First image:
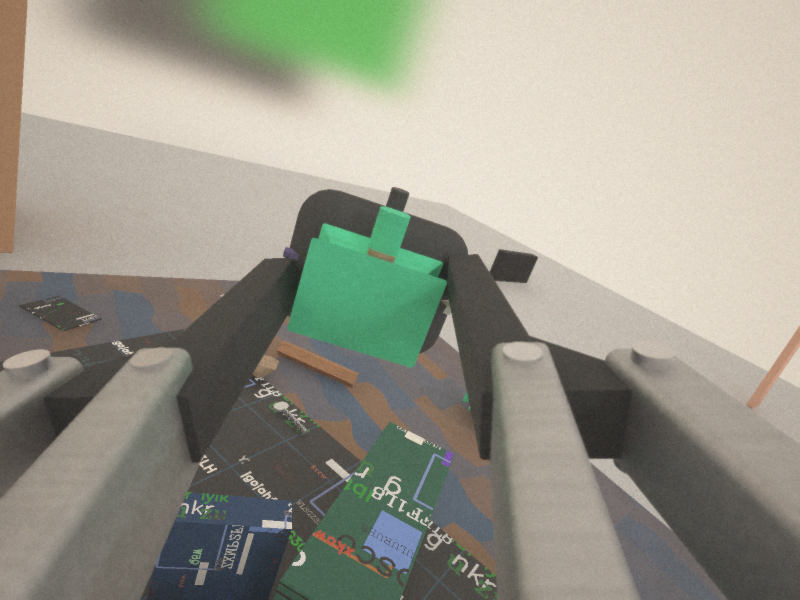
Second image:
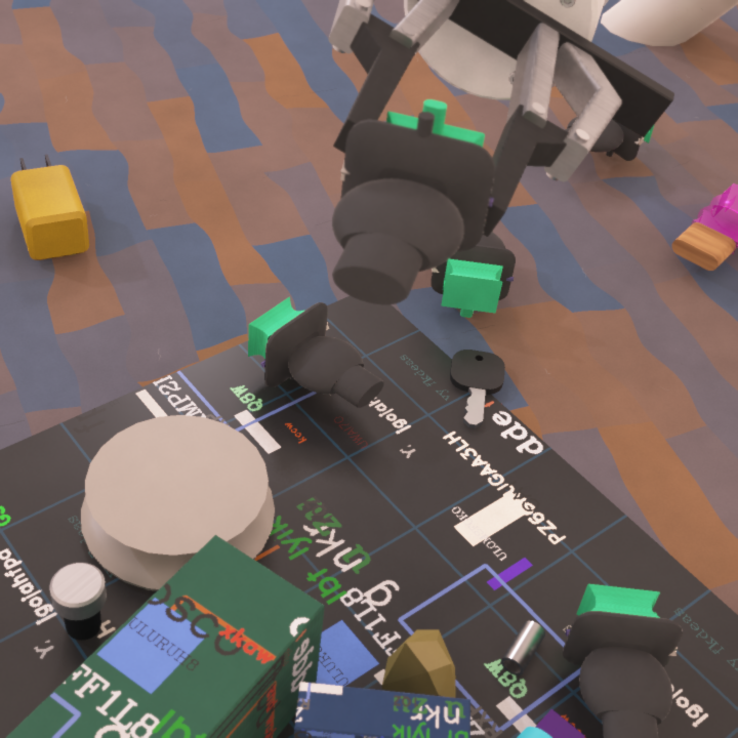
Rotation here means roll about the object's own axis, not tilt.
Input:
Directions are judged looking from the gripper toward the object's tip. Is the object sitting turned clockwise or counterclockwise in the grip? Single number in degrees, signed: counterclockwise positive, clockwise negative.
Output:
-20

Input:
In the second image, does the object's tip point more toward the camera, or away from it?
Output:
Toward
